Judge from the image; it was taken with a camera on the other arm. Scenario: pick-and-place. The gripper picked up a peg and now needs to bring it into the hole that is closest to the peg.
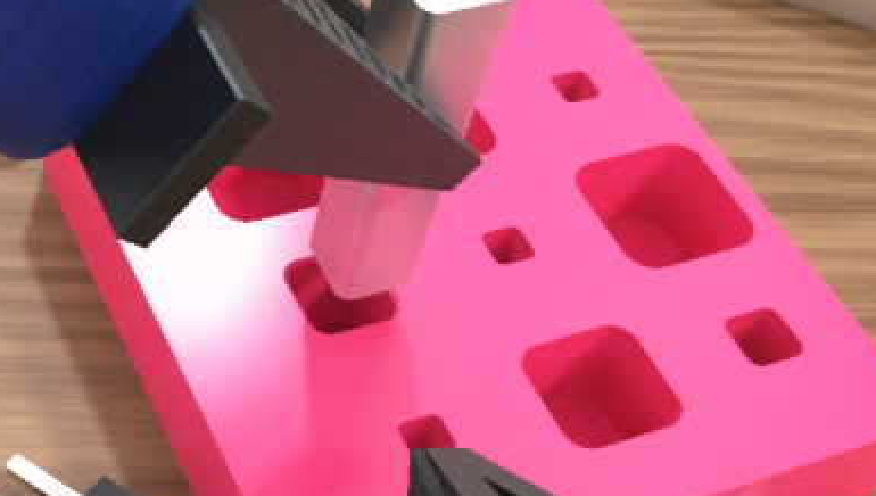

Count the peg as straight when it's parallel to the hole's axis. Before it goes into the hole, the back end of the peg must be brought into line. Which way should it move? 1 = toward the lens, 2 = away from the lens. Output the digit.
2

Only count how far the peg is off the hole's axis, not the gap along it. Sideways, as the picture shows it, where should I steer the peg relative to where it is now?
Further left

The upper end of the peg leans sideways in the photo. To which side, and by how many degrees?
Right, 2°
